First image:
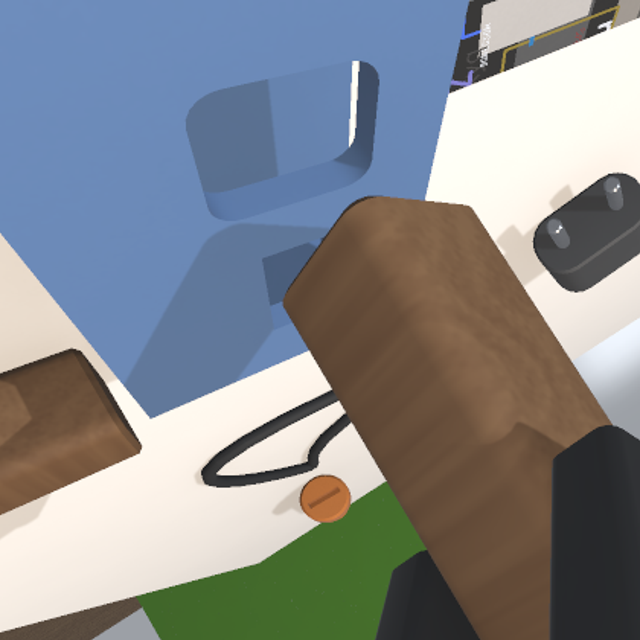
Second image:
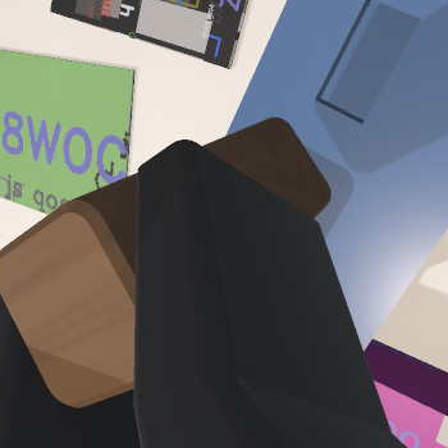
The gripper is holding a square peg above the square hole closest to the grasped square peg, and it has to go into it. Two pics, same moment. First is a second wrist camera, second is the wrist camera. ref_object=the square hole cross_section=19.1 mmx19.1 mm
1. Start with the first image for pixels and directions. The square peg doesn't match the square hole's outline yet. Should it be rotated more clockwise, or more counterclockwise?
It should be rotated more counterclockwise.
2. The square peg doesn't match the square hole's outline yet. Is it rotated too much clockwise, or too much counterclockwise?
It's rotated too much clockwise.
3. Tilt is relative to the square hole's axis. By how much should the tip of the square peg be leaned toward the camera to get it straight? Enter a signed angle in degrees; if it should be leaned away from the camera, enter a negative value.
2°
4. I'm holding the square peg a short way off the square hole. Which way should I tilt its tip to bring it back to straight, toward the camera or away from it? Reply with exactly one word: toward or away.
toward
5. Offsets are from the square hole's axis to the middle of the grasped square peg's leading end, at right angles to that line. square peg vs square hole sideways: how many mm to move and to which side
1.6 mm, left
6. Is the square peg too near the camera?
No
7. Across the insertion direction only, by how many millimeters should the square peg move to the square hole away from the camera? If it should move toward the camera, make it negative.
-5.4 mm
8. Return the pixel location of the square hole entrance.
[292, 146]
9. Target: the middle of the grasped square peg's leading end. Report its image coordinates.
[377, 251]
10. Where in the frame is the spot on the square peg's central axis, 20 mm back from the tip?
[470, 400]
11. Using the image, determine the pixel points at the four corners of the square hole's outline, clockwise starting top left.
[177, 98], [382, 53], [370, 179], [213, 228]
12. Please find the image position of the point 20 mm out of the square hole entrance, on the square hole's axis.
[392, 303]
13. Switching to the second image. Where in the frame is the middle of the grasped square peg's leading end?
[269, 177]
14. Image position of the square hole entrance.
[295, 191]
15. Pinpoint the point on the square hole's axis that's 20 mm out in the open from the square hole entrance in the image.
[257, 218]
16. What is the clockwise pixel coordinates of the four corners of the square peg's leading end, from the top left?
[213, 159], [281, 116], [332, 196], [258, 234]
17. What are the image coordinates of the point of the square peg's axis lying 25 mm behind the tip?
[209, 217]
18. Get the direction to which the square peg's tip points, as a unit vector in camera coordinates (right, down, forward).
[0.54, -0.16, 0.83]
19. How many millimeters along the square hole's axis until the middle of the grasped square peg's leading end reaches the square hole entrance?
11.8 mm
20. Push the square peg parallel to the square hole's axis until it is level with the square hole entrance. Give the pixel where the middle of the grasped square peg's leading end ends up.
[290, 165]
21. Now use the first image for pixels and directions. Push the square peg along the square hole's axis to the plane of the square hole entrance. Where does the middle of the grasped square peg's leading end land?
[323, 166]
